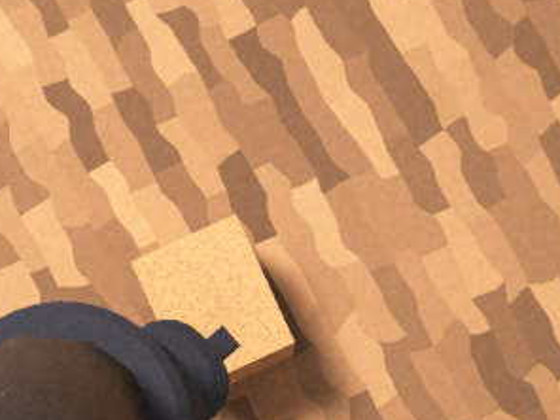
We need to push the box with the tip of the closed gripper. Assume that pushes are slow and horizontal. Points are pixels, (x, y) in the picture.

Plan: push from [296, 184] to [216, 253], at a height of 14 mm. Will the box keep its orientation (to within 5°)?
No.
